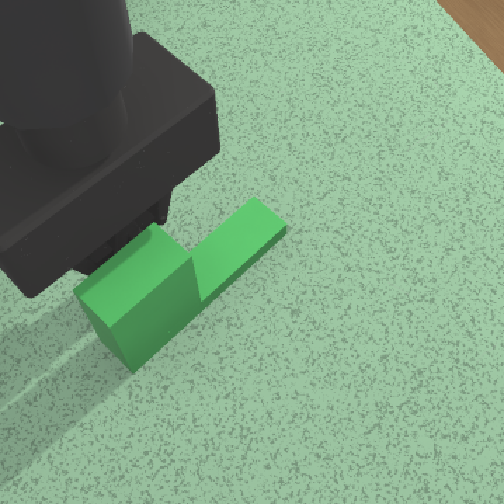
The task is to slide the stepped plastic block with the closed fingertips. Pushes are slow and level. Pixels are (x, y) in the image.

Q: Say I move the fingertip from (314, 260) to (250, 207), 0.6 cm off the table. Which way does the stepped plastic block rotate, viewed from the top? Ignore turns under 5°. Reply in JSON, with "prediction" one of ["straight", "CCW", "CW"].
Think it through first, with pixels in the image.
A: In the image, it goes mostly left.
The center of mass is at (160, 290). Projected to the push's height, it's at (166, 307).
The push's line passes above the center of mass.
Pushing left, above the center of mass, turns it counterclockwise.
Answer: {"prediction": "CCW"}
